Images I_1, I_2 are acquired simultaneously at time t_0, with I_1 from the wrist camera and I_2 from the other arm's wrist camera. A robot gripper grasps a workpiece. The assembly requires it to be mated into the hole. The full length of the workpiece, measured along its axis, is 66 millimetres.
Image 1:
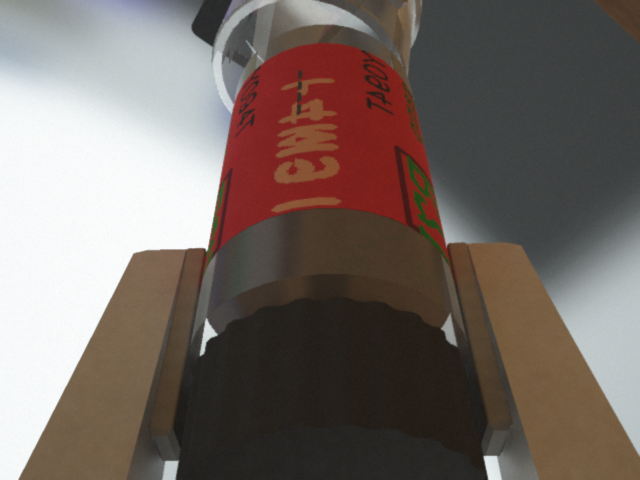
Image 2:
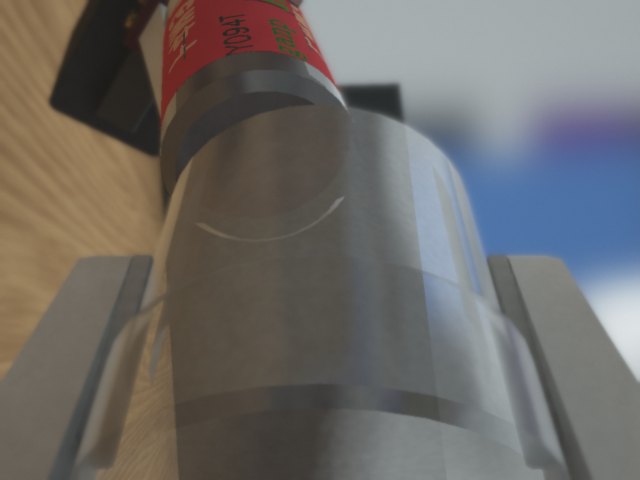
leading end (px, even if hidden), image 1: [323, 102]
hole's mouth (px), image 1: [307, 82]
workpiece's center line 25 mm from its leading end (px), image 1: [325, 201]
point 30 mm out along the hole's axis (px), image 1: [276, 198]
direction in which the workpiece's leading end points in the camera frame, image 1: [-0.01, -0.69, 0.73]
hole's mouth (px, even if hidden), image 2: [320, 233]
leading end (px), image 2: [264, 171]
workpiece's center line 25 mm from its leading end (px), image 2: [247, 92]
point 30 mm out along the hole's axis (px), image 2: [320, 107]
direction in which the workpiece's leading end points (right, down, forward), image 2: [0.18, 0.62, -0.76]
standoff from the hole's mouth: 1.3 cm
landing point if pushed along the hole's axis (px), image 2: [257, 236]
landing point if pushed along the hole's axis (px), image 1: [334, 55]
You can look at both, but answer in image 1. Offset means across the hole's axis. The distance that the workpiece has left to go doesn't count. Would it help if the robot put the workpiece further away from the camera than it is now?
Yes
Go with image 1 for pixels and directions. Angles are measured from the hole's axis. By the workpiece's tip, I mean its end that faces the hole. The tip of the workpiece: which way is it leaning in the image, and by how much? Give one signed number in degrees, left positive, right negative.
7°
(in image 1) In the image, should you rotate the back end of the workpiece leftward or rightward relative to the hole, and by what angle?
Leftward, 7°
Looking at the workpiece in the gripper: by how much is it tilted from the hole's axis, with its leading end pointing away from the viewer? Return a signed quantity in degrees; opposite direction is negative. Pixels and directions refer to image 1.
8
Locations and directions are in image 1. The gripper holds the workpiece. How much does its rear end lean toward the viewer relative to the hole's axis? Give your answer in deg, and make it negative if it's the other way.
8
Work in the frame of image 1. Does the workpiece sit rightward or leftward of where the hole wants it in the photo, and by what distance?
Rightward, 4 mm
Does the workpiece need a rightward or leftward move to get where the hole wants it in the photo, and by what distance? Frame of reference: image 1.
Leftward, 4 mm
